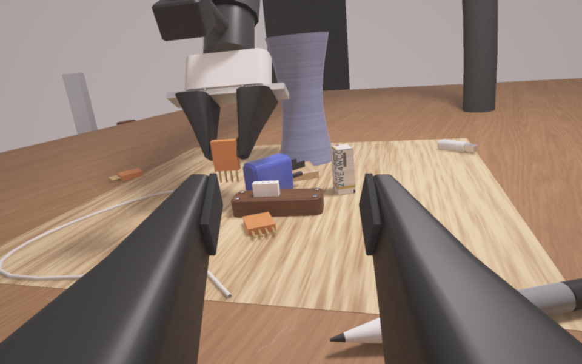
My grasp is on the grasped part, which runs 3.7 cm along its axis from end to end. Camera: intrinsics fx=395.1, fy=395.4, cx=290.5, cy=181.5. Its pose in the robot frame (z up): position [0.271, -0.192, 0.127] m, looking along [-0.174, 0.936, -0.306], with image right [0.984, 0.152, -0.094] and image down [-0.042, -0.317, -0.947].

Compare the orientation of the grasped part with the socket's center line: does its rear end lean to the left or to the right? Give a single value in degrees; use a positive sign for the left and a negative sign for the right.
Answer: 0
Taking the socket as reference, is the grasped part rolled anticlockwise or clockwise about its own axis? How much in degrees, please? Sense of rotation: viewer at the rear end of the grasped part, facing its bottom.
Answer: 0°
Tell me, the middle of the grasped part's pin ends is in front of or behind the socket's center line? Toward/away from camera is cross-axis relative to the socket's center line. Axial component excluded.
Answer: Behind
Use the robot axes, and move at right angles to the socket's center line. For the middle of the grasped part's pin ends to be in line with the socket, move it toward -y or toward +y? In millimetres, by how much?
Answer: 4.2 mm -y
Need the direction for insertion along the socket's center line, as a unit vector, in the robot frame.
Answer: [0.00, 0.00, -1.00]
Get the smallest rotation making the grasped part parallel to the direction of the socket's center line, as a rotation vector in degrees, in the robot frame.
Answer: [0, 0, 0]
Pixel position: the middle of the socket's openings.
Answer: (265, 182)
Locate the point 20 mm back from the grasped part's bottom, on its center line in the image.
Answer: (226, 159)
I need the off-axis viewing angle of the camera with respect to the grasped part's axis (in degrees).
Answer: 73
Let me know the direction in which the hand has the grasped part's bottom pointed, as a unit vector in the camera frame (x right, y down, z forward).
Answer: [0.09, 0.95, 0.31]
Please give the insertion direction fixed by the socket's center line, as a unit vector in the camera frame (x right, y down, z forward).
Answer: [0.09, 0.95, 0.31]
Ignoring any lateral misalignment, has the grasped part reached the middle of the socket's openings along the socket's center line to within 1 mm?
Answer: Yes
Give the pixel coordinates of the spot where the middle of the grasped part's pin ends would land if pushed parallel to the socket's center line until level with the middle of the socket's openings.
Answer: (229, 182)
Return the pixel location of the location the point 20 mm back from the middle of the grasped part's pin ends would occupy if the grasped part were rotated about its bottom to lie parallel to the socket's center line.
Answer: (226, 159)
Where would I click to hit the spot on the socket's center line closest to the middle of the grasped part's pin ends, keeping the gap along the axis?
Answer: (265, 181)
